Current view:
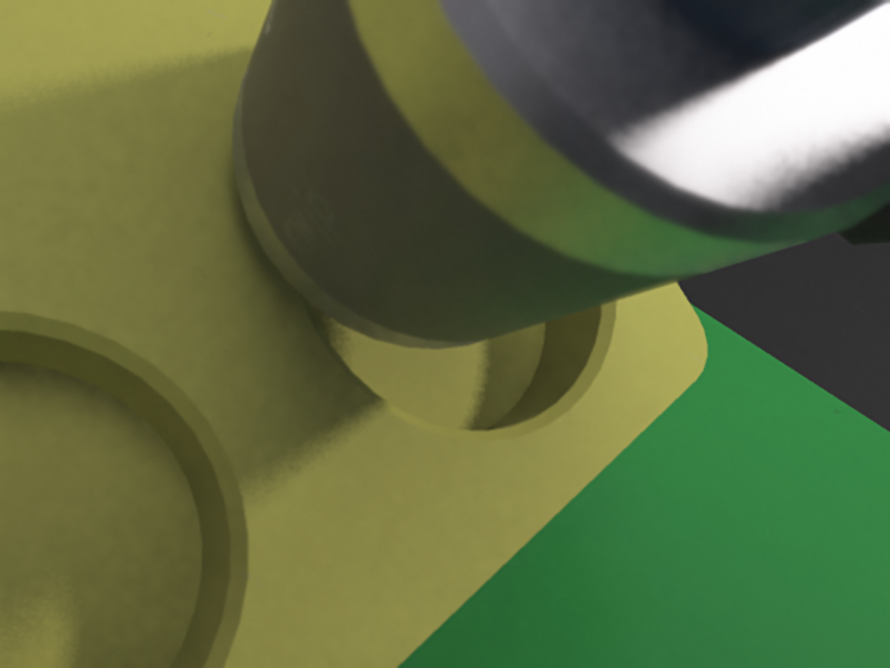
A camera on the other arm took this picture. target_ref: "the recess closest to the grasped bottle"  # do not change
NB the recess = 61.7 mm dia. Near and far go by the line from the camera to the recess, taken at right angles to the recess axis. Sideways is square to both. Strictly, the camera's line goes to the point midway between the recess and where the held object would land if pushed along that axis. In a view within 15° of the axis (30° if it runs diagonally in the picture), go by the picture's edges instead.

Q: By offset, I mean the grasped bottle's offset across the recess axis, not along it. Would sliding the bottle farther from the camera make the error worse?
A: No
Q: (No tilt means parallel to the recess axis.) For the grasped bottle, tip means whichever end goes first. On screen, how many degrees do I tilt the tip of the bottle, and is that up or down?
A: 2°, down
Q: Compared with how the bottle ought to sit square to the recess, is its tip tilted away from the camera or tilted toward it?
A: Away from the camera
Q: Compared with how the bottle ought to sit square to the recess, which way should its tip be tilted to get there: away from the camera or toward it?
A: Toward it
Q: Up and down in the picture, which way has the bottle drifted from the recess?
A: Up
